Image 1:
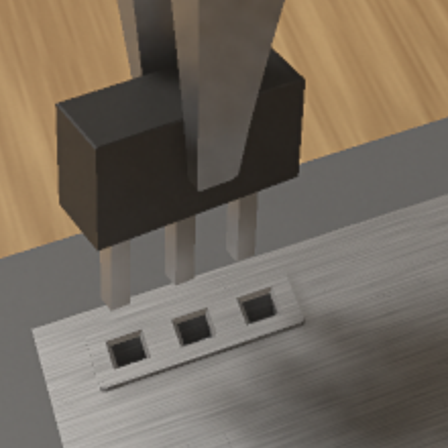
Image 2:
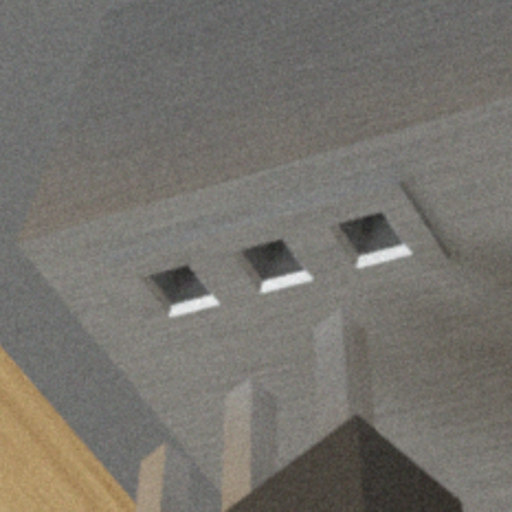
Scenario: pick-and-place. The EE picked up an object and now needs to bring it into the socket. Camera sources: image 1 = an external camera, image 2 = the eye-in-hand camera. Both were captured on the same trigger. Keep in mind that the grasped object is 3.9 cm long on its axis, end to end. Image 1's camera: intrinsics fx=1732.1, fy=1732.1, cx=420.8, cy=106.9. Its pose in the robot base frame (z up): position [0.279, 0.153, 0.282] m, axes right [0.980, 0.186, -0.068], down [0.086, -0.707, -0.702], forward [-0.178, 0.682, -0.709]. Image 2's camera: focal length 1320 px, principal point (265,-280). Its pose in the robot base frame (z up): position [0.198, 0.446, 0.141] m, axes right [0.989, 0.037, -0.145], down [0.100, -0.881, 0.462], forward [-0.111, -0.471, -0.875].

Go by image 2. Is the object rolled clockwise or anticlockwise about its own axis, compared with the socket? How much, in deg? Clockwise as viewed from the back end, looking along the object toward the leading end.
Anticlockwise, 15.6°

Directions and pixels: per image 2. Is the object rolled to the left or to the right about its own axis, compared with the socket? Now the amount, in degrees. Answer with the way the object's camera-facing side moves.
Left, 15.6°

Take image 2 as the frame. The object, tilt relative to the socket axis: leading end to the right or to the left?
Left

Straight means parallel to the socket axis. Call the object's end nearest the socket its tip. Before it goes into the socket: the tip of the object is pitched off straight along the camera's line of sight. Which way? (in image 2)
Away from the lens

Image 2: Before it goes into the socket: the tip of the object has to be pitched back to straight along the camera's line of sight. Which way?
Toward the lens

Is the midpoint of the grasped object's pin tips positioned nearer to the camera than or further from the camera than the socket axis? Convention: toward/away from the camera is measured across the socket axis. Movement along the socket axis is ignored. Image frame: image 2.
Further

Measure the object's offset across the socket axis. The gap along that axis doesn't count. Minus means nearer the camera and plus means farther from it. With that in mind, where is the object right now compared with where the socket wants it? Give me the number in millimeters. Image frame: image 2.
+1 mm
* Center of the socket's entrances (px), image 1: (194,327)
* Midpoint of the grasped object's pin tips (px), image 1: (179,276)
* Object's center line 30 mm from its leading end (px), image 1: (182,136)
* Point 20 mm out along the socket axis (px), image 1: (175,254)
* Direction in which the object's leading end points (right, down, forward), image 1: [-0.10, 0.79, 0.60]
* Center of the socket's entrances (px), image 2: (271,266)
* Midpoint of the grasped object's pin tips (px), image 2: (251,396)
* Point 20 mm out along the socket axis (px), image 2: (242,438)
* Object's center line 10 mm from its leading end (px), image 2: (250,483)
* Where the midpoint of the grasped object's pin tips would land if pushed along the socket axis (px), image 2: (272,270)
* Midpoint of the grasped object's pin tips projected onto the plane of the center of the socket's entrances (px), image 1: (193,330)

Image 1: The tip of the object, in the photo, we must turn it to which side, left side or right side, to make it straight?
right
